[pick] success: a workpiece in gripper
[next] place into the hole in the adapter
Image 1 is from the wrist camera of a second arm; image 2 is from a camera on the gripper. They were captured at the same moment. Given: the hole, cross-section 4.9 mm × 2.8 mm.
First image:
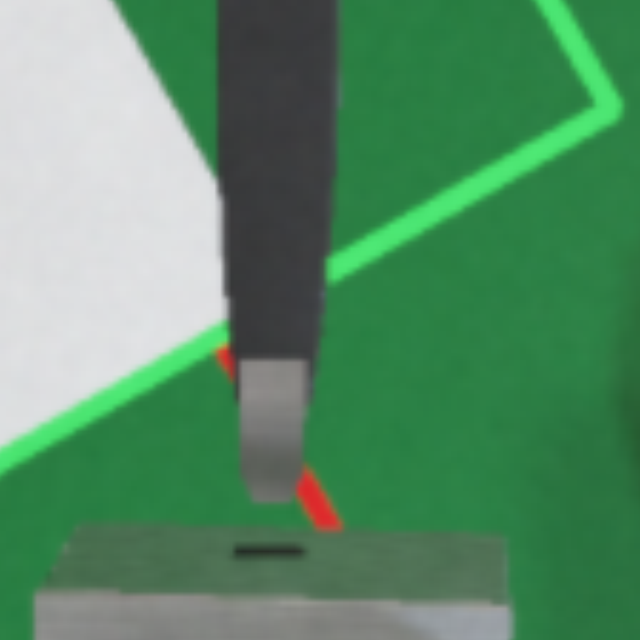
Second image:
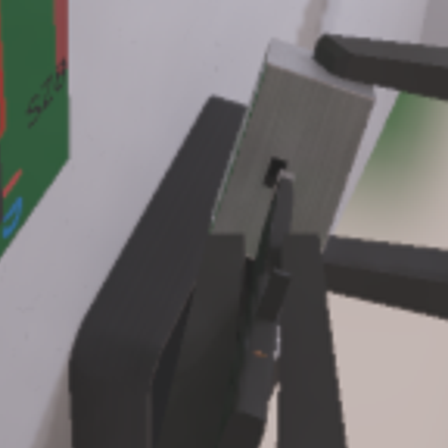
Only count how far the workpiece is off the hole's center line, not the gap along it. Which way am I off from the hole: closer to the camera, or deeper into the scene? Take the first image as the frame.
Closer to the camera.
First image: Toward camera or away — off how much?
1.2 mm toward the camera.
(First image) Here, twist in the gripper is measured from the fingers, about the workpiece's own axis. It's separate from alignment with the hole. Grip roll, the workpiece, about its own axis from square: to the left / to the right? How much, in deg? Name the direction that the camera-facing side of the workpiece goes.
19.3 degrees left
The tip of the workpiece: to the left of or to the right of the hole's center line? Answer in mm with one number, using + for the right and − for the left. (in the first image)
0.2
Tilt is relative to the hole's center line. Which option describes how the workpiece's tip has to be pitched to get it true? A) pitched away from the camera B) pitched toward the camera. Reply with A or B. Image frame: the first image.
A
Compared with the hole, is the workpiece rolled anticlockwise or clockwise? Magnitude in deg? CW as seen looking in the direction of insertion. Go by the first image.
0.9 degrees clockwise
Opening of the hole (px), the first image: (269, 551)
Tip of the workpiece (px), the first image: (272, 500)
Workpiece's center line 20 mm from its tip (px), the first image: (276, 204)
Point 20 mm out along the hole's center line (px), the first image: (273, 260)
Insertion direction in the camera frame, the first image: [-0.02, 0.99, 0.16]
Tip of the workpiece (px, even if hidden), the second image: (283, 181)
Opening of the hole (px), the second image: (275, 173)
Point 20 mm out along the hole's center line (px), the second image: (272, 211)
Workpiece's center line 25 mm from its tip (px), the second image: (274, 231)
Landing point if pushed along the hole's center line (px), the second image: (283, 174)
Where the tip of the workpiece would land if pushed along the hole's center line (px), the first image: (272, 556)
